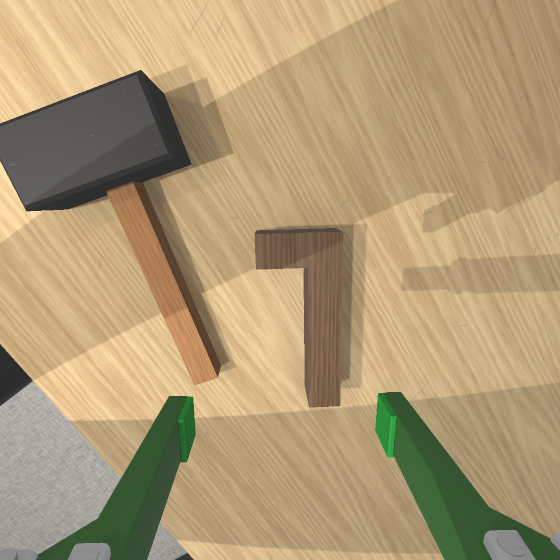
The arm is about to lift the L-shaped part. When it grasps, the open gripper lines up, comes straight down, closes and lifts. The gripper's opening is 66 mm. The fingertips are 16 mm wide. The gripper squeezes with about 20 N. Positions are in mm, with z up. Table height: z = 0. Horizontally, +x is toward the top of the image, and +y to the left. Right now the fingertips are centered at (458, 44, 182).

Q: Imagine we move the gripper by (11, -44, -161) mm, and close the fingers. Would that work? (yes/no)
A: yes

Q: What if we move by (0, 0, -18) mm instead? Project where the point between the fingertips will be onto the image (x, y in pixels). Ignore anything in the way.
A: (284, 387)

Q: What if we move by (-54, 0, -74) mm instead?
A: (279, 416)

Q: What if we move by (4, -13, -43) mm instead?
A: (308, 350)
